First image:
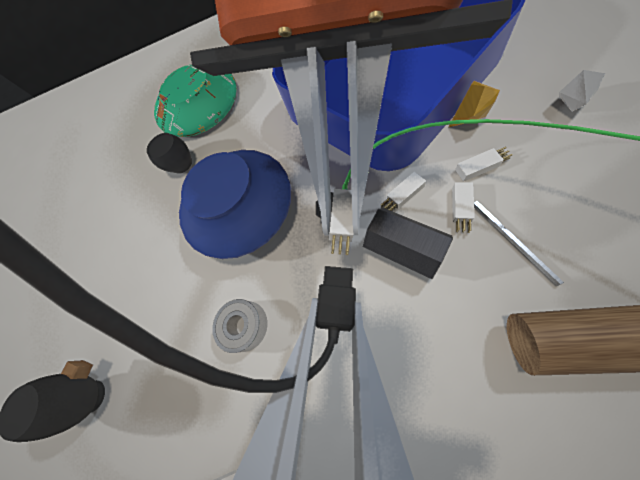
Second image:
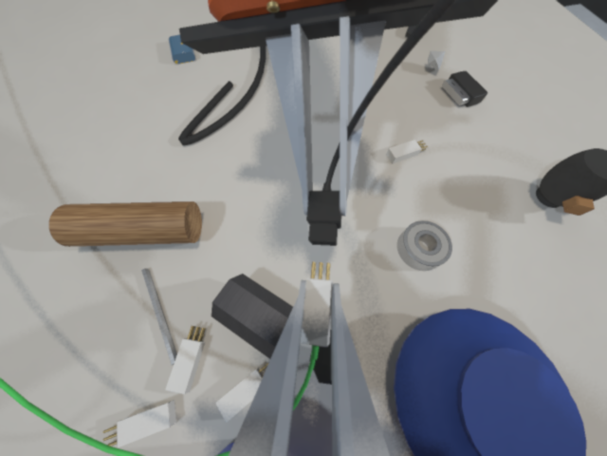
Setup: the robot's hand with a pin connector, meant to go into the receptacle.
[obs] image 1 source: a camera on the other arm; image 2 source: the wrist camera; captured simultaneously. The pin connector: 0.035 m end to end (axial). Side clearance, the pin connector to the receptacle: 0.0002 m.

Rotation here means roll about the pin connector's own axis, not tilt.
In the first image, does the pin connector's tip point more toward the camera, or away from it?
Toward
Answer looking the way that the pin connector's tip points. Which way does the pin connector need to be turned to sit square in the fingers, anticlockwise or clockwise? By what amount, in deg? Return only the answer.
11° clockwise
